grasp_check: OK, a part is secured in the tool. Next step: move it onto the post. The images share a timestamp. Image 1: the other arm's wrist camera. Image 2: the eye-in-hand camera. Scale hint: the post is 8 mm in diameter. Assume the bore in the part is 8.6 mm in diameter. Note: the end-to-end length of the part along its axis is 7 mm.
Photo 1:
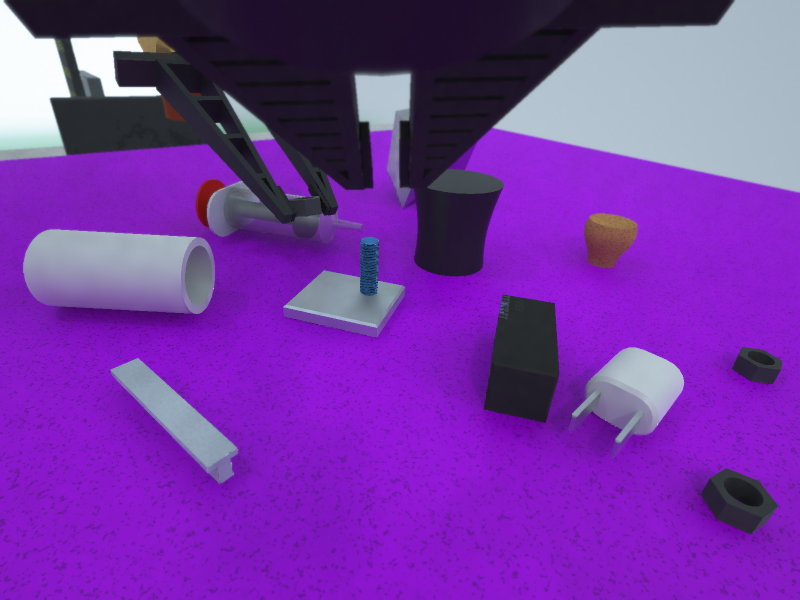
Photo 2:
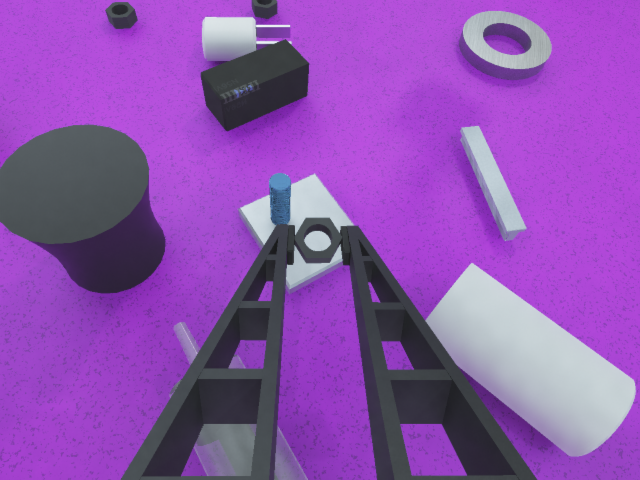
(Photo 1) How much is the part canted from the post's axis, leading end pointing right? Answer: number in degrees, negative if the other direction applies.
6
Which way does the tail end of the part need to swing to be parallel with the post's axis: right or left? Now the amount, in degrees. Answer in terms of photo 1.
6 deg right
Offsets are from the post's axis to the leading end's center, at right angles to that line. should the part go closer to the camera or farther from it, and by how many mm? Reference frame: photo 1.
closer to the camera, 16.7 mm
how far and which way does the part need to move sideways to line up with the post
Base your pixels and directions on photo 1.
26.1 mm right
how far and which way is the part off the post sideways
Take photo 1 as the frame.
26.1 mm left
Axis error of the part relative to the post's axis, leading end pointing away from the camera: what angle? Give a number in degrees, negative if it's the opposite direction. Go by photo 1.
-12
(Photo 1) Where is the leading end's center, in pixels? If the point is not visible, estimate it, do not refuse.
[306, 214]
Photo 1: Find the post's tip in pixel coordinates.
[369, 240]
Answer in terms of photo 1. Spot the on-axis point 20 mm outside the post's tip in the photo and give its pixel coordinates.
[370, 192]
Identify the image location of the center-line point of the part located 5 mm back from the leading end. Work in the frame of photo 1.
[304, 202]
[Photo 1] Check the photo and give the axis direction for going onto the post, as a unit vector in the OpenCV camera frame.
[-0.05, 0.87, 0.49]
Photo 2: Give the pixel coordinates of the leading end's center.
[317, 243]
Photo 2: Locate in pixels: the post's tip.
[280, 181]
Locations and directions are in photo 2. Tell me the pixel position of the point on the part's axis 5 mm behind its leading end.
[317, 239]
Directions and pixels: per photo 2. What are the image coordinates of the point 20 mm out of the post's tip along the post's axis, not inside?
[279, 142]
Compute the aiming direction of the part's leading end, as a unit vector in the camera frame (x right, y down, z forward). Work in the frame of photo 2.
[-0.04, 0.29, 0.96]
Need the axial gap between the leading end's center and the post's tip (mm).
5.2
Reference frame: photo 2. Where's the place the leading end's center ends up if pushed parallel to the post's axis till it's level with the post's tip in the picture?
[316, 251]
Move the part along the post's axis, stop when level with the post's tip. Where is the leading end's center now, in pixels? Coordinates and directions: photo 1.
[307, 225]
